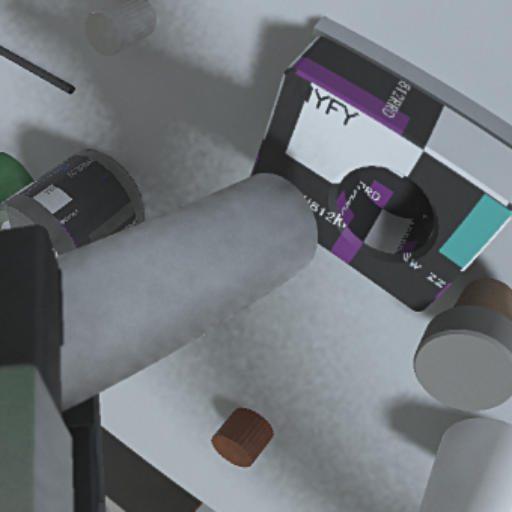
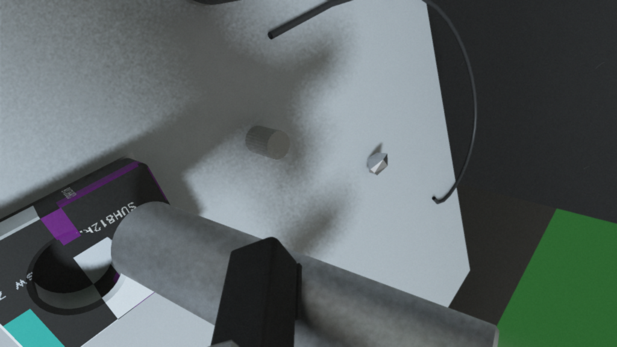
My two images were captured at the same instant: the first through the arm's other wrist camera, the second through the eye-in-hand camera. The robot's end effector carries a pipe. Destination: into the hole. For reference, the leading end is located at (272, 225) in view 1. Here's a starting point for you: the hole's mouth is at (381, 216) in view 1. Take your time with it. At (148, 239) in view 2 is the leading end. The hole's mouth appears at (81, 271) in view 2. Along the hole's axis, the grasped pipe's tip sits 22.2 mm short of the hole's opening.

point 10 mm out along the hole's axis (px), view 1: (369, 237)
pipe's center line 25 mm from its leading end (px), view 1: (215, 257)
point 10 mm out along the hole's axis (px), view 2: (86, 280)
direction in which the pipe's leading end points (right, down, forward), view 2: [-0.85, -0.21, 0.48]
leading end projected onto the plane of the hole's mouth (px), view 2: (132, 226)
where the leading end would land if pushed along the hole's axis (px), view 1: (307, 181)
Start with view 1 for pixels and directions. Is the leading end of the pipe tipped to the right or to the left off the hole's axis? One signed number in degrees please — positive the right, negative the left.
14
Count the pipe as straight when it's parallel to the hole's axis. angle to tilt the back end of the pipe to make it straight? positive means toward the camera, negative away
-13°
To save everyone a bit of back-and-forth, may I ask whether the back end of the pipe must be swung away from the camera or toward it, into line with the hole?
Away
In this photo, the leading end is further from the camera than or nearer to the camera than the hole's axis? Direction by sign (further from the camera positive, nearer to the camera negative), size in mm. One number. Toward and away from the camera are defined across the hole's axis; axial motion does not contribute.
6.7
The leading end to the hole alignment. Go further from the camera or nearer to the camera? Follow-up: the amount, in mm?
6.7 mm nearer
